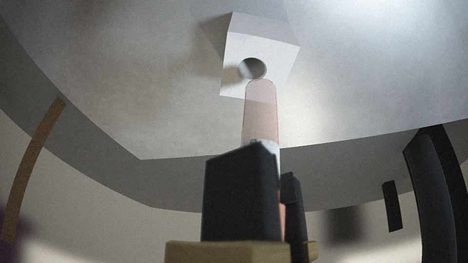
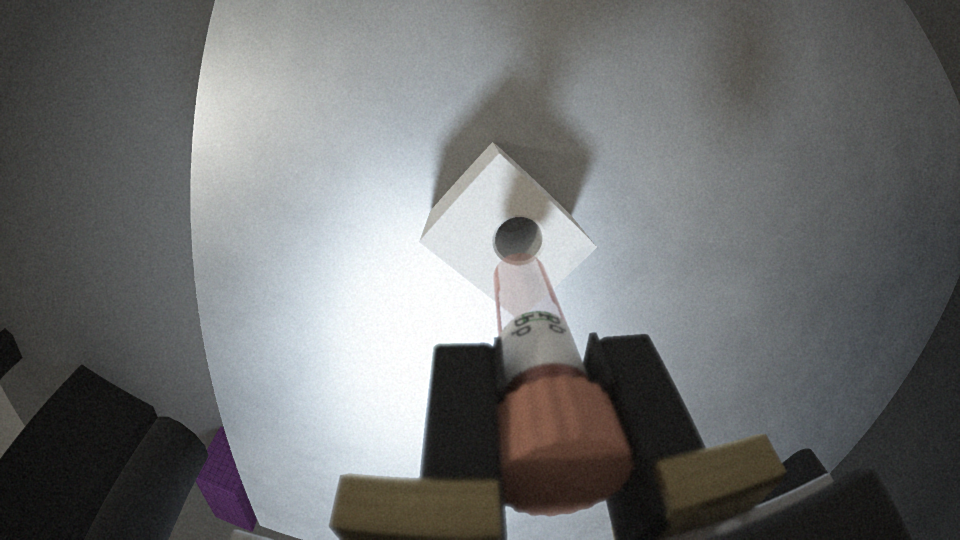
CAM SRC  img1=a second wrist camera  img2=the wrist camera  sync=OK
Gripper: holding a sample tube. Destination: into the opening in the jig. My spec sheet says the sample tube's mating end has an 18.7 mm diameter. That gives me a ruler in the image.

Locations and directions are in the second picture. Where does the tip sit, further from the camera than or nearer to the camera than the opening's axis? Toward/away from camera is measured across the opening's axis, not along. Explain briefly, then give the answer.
The second picture: tip at [519, 276], opening at [519, 240]
The first picture: tip at [260, 88], opening at [251, 69]
Let g be the gap along the axis, d the offset away from the second picture's camera, and s the offset to the right in the second picture
s ≈ -3.6 mm
In the second picture it looks 12.1 mm out along the axis: 0.38 g + 0.93 d + 0.03 s = 12.1
In the first picture it looks 11.5 mm out along the axis: 0.58 g - 0.61 d - 0.54 s = 11.5
Solving: g = 21.2 mm, d = 4.5 mm
=> Further

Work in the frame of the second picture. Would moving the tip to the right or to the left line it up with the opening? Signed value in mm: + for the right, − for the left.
3.6

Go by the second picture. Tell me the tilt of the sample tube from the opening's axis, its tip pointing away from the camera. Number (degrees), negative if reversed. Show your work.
If it were straight, the sample tube would be seen about 28° from end-on
It's seen about 25° from end-on
Its tail end leans 28 - 25 = 3° nearer to the camera, so its tip points further from the camera
=> 3
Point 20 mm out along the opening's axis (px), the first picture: [251, 88]
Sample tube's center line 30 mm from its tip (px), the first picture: [260, 129]
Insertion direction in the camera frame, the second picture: [-0.02, -0.43, 0.90]
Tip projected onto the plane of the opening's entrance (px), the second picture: [513, 253]
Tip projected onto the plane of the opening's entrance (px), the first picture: [259, 69]
